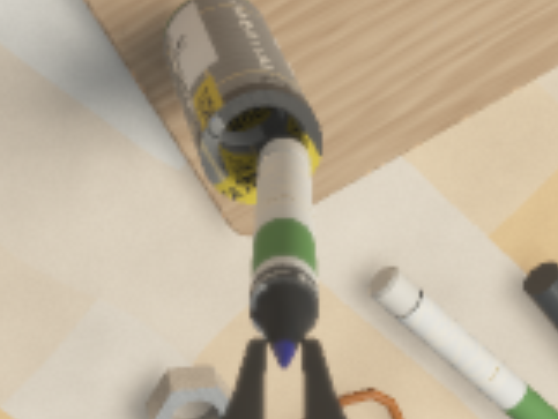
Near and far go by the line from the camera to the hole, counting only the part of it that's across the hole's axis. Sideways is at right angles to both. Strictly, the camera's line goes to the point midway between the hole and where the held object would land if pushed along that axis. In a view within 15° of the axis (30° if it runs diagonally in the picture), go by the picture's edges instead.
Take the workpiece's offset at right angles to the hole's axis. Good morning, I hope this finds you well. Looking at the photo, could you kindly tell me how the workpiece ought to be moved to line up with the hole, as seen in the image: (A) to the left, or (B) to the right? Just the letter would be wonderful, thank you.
A
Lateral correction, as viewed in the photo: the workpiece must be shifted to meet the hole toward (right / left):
Left
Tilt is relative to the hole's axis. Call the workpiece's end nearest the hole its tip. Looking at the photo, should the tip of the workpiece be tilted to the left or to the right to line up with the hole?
To the left.
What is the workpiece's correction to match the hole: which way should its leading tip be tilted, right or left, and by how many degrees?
Left, 6 degrees
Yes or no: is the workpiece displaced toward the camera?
No
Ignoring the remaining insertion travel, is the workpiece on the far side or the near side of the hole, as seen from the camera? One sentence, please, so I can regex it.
It is on the far side.
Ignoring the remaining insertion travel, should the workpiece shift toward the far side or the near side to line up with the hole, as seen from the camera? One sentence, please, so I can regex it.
It should shift toward the near side.
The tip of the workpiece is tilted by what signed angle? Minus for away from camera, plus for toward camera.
-14°
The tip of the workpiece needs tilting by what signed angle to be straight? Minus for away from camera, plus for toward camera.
+14°
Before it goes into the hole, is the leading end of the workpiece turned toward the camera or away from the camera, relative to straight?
away
